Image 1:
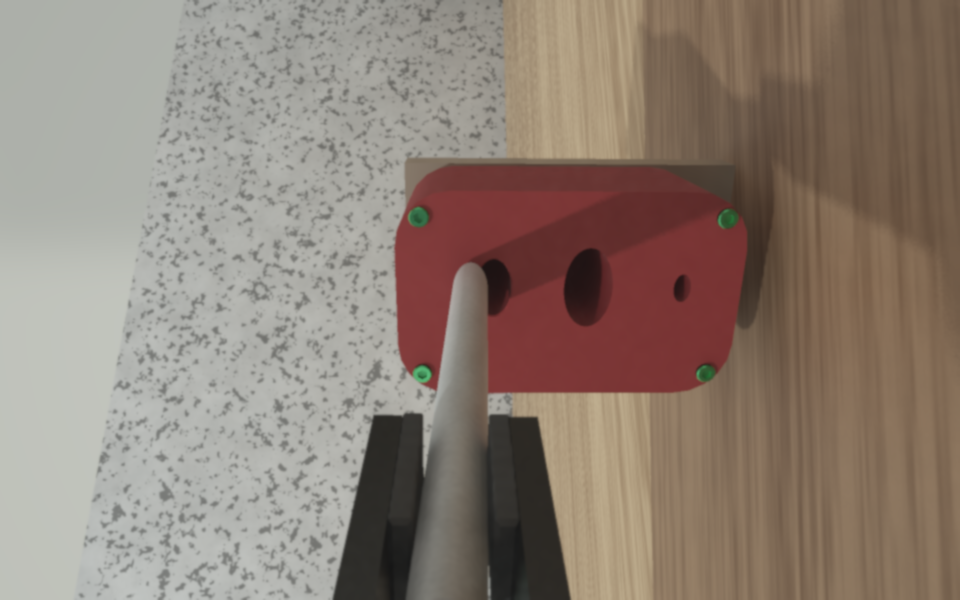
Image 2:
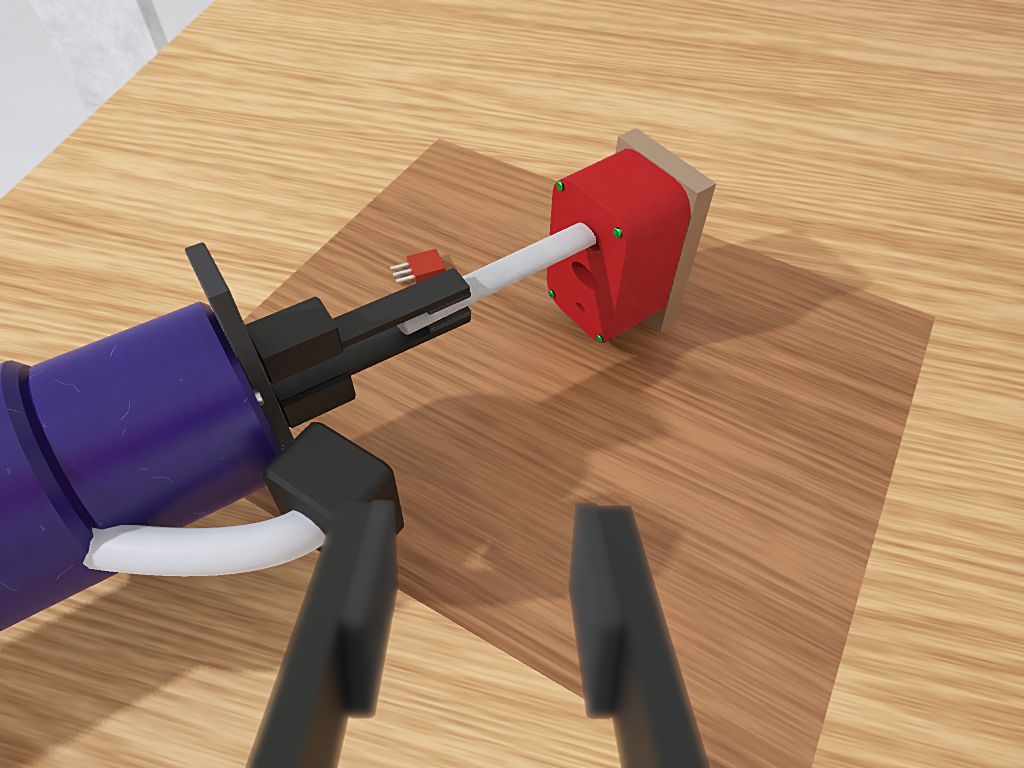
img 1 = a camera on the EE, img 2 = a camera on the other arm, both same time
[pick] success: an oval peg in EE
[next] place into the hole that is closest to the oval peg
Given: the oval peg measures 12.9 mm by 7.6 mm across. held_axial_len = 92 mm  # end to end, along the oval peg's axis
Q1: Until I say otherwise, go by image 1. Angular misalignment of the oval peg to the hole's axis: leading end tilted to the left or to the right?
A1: Right
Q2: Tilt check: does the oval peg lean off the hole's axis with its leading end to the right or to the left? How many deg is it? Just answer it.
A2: Right, 2.0 degrees
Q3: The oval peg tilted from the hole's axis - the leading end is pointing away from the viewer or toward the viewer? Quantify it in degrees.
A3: Toward, 0.4 degrees
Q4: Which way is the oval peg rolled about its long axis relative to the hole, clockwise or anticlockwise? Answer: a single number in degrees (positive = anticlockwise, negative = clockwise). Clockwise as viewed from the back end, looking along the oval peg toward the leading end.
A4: -1.1
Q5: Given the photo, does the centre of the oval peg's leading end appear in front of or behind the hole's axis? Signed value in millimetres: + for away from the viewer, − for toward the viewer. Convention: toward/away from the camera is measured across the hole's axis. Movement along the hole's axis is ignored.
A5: -1
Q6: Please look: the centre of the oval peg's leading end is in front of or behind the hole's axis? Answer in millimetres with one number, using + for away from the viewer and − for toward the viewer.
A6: -1
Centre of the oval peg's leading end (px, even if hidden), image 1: (470, 290)
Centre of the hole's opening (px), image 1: (493, 288)
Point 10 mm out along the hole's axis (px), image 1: (495, 303)
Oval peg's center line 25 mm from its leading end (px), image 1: (466, 336)
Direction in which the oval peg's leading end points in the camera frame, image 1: [0.01, -0.35, 0.94]
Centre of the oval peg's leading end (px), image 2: (587, 233)
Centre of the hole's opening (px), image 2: (589, 240)
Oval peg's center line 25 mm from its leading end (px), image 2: (540, 255)
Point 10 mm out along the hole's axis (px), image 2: (571, 250)
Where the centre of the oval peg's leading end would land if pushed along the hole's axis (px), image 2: (590, 231)
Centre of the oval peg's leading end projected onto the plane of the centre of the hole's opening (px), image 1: (470, 287)
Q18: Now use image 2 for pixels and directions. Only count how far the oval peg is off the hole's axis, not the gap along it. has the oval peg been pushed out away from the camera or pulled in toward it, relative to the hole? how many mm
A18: pulled in toward the camera, 4 mm
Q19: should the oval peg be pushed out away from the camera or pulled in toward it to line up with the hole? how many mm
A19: pushed out away from the camera, 4 mm
